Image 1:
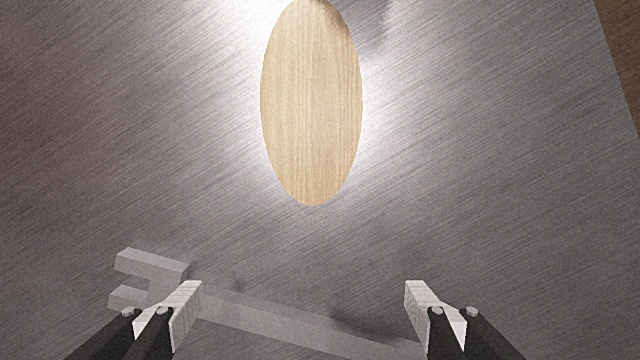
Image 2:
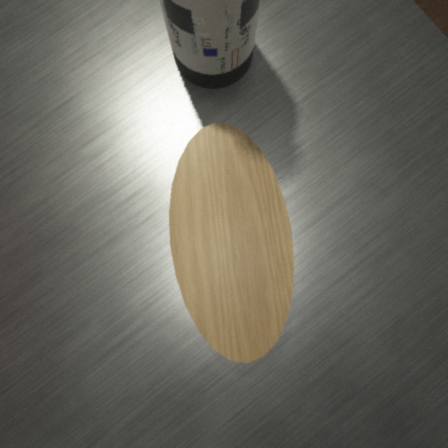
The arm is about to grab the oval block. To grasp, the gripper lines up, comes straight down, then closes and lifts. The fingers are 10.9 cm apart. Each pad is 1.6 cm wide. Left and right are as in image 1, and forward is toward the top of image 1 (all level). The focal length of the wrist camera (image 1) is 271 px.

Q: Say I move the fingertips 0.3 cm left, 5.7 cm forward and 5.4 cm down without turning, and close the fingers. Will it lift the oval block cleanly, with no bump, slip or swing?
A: Yes.

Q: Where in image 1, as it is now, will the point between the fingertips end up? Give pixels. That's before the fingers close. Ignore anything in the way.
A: [303, 172]
